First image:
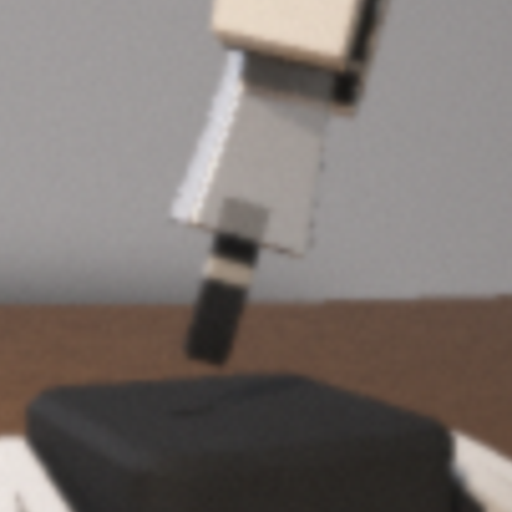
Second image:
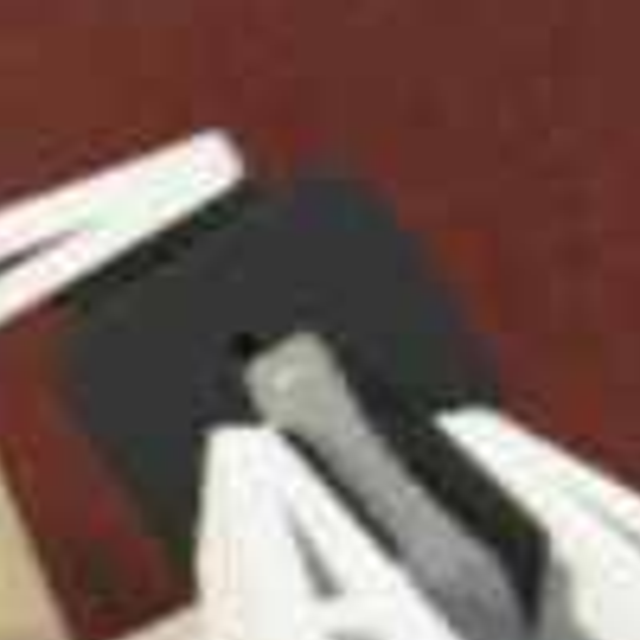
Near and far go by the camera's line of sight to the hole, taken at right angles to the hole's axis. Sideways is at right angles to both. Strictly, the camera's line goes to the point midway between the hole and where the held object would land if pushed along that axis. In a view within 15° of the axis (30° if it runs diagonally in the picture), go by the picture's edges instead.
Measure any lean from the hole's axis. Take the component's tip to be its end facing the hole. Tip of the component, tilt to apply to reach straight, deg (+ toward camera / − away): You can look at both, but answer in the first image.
-7°
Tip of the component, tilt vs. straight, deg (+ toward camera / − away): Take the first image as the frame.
7°
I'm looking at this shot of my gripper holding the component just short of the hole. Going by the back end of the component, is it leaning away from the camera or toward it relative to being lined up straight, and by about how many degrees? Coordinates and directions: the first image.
Away from the camera, 7°
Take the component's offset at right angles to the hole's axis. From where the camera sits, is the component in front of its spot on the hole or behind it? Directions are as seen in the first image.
behind
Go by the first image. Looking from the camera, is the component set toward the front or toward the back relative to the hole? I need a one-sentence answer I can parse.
It is set toward the back.
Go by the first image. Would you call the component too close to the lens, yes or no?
No
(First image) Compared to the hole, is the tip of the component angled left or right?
Left.
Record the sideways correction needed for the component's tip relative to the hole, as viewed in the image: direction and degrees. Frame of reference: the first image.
Right, 16°
